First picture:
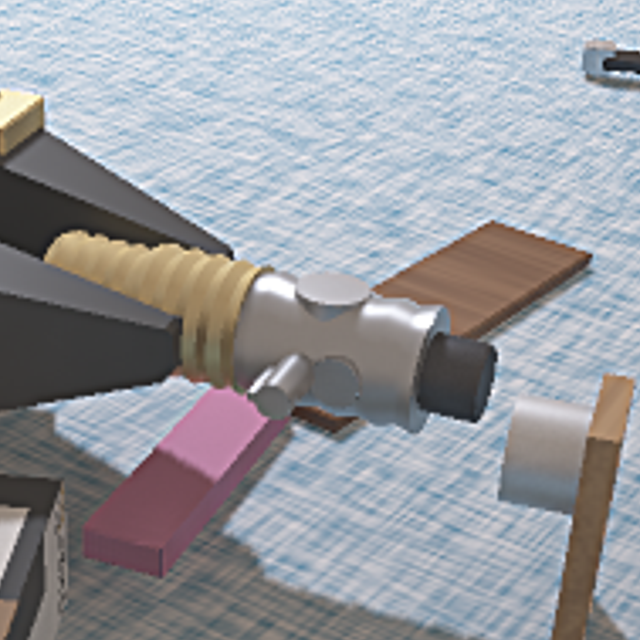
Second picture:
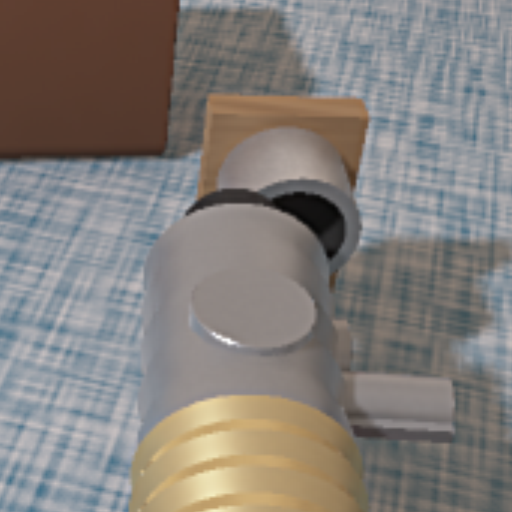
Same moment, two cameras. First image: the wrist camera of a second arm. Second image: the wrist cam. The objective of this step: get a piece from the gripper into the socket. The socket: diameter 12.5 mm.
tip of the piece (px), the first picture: (486, 384)
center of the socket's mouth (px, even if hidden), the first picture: (510, 446)
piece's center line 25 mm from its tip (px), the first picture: (329, 347)
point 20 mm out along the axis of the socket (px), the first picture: (377, 421)
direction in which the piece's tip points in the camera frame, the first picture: [0.94, 0.24, -0.24]
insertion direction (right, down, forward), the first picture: [0.96, 0.20, -0.18]
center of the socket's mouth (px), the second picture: (294, 234)
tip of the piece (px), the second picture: (233, 230)
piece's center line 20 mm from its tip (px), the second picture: (239, 349)
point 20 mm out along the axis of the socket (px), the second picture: (322, 347)
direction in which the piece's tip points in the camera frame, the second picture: [0.04, -0.62, 0.79]
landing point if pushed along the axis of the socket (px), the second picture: (227, 200)
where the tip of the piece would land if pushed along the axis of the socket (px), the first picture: (524, 391)

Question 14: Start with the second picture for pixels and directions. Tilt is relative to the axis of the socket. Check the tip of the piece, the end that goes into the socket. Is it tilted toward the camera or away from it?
Away from it

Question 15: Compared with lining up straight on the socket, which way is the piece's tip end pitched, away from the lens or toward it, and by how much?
Away from the lens, 2°

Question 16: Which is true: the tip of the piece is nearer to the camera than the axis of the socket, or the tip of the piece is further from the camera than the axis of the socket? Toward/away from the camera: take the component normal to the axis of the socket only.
nearer

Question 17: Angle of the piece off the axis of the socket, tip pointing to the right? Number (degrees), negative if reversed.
5

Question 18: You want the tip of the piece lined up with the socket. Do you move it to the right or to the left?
right

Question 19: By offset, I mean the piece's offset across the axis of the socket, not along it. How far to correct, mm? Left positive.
-7 mm

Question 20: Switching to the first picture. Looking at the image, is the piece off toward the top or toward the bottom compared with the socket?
It's off toward the top of the image.

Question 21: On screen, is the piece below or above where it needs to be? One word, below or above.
above

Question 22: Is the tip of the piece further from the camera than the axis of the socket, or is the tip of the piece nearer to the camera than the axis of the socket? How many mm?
5 mm further

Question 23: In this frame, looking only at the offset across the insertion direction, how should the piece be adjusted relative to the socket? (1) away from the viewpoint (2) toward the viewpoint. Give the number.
2
